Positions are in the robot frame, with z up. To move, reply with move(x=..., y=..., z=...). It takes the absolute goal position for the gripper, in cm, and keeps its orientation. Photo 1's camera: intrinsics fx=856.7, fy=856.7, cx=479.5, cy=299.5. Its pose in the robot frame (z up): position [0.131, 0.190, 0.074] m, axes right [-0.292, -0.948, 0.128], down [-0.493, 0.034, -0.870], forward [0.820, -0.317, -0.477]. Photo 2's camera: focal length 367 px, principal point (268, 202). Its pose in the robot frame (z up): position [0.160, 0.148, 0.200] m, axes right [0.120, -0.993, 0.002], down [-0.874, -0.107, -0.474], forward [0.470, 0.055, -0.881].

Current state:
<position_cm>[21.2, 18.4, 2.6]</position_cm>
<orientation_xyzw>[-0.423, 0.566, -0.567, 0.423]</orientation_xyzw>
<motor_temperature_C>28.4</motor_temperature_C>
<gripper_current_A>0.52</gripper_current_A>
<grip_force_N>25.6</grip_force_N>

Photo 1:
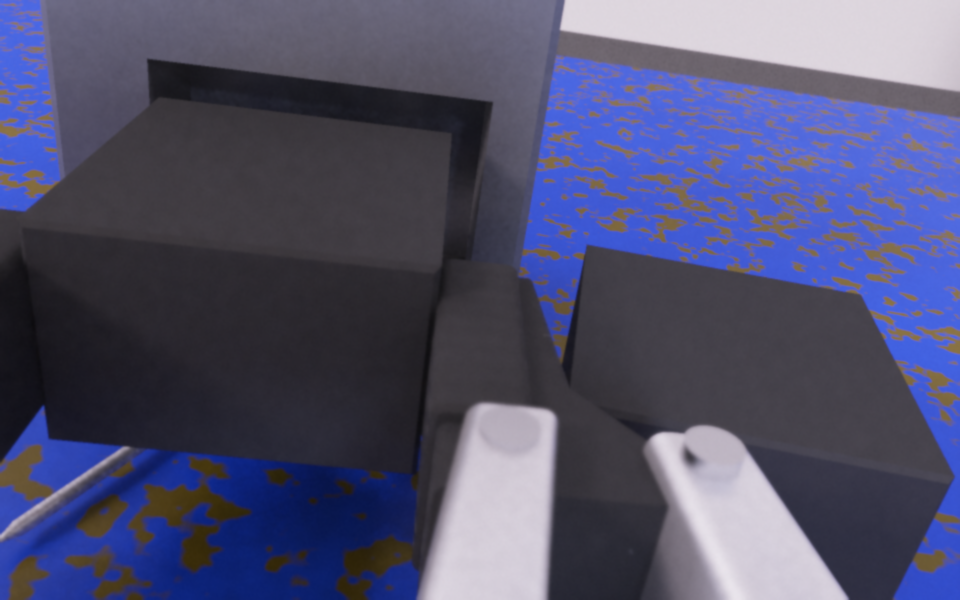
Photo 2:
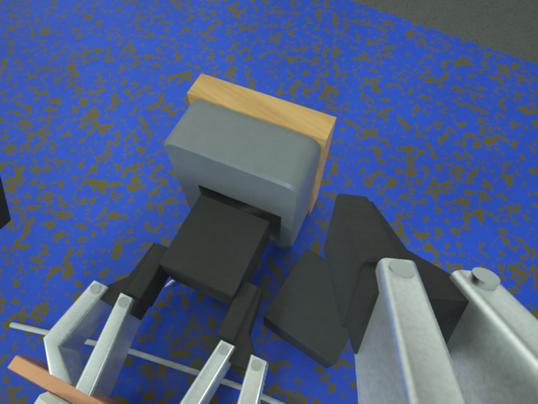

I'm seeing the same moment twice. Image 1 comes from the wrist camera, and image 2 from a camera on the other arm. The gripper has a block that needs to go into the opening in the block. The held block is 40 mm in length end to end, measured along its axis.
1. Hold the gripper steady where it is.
move(x=21.2, y=18.4, z=2.6)
